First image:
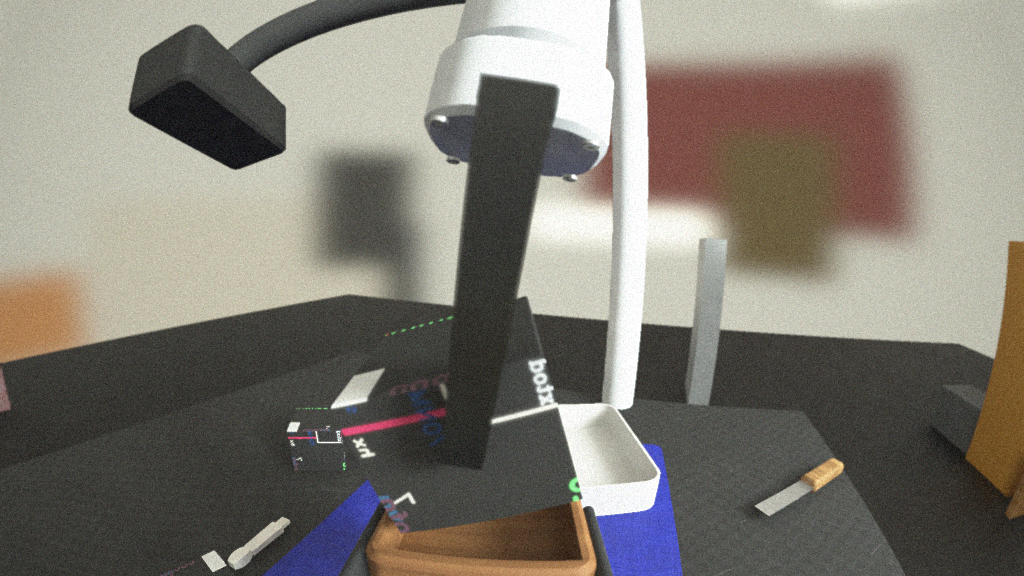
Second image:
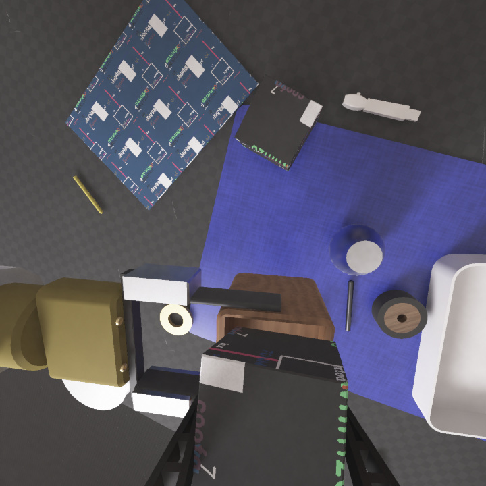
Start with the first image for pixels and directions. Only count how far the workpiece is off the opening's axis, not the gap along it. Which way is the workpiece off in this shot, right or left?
It's off to the right.

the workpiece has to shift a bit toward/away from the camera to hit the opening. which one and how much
toward, 5 mm

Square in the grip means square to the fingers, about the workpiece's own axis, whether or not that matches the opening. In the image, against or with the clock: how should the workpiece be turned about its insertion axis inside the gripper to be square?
against the clock

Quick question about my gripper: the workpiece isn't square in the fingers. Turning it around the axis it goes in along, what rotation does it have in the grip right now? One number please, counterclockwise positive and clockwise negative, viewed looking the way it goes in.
-4°

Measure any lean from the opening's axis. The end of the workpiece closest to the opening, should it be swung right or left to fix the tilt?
It should be swung left.

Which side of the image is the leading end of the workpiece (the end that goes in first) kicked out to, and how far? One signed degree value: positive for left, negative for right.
-18°

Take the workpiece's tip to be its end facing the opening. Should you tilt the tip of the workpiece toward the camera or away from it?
toward

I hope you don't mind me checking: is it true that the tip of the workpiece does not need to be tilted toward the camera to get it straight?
No

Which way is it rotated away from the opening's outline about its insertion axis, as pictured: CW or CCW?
CCW

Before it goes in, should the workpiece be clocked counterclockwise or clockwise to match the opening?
clockwise
